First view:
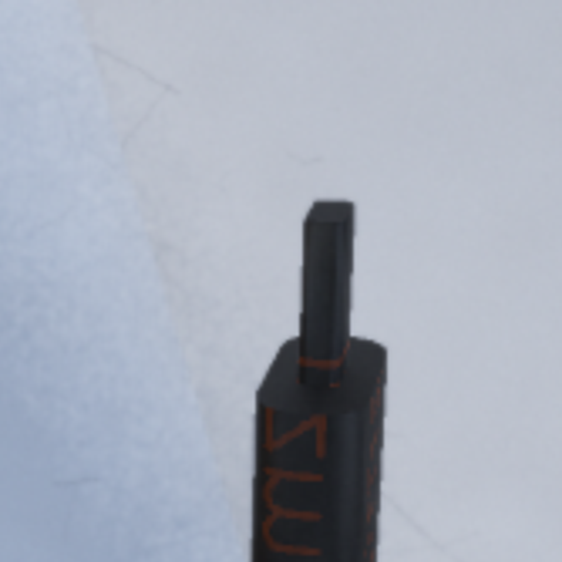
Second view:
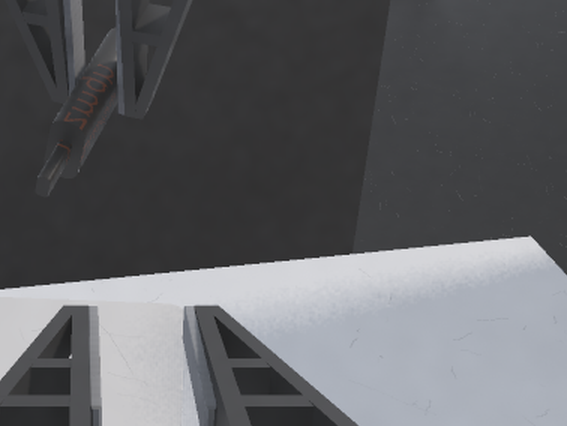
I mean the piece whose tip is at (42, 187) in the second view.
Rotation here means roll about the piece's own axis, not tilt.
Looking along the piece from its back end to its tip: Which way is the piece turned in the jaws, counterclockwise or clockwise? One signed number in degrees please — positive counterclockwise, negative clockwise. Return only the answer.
13
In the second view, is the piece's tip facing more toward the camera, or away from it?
Toward
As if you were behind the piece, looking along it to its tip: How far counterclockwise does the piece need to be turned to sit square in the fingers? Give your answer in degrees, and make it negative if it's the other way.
-13
